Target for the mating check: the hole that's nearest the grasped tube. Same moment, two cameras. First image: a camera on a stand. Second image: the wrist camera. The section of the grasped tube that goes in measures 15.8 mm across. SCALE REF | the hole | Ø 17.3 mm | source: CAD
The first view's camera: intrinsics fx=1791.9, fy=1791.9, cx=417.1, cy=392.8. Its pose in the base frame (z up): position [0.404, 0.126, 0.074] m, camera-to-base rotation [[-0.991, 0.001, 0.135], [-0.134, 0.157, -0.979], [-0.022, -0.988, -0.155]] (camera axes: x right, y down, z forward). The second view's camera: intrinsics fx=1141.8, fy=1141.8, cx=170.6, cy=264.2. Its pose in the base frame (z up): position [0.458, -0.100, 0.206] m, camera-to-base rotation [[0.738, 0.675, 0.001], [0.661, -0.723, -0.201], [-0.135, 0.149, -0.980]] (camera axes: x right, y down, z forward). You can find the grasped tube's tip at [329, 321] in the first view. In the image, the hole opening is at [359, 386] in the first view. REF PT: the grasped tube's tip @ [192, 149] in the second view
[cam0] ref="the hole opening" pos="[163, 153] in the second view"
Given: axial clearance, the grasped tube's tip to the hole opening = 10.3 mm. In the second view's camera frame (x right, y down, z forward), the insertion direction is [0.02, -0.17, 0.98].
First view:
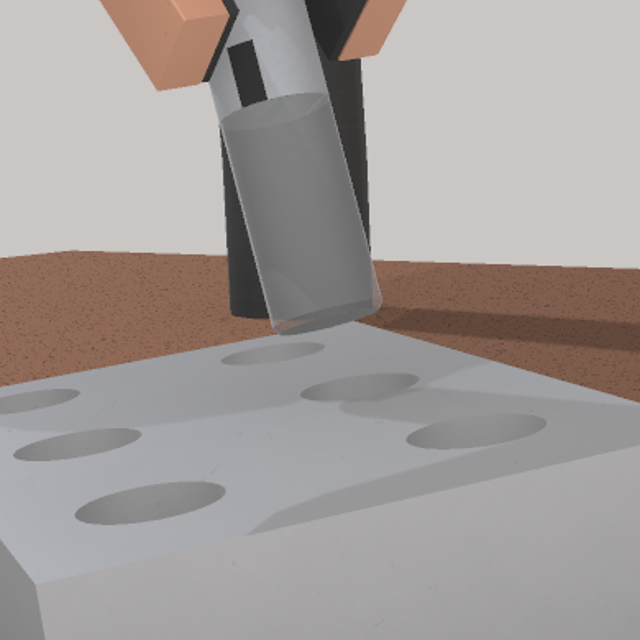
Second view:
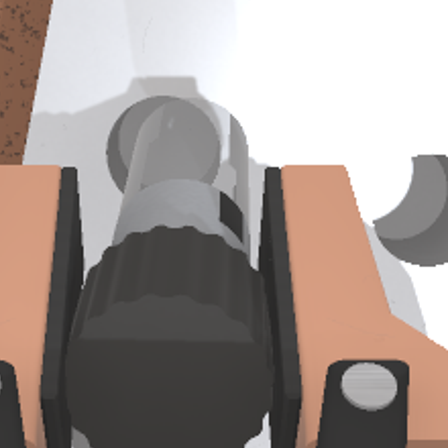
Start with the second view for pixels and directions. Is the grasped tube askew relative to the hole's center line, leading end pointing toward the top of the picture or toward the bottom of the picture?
up
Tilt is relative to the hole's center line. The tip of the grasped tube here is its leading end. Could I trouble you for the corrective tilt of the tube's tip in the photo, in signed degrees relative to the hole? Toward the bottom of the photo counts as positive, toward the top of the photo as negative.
+16°
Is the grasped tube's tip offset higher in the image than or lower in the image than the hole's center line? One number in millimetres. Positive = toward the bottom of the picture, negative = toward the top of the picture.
-1.4
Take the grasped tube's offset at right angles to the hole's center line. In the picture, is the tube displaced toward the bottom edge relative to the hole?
No
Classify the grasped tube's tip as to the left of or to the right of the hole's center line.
right
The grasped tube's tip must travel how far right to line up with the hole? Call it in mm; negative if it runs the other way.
-4.3
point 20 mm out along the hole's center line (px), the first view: [340, 247]
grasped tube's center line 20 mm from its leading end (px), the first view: [293, 184]
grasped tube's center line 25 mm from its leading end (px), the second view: [184, 222]
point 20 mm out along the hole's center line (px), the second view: [159, 165]
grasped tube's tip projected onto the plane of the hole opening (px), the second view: [192, 144]
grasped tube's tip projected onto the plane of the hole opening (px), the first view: [339, 393]
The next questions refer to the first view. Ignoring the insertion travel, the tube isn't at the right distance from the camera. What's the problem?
It's too close to the camera.
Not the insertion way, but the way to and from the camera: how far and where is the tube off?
3.4 mm too close to the camera
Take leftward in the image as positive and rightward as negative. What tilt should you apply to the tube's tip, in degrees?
7°
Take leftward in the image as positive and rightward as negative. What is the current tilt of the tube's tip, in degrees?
-7°
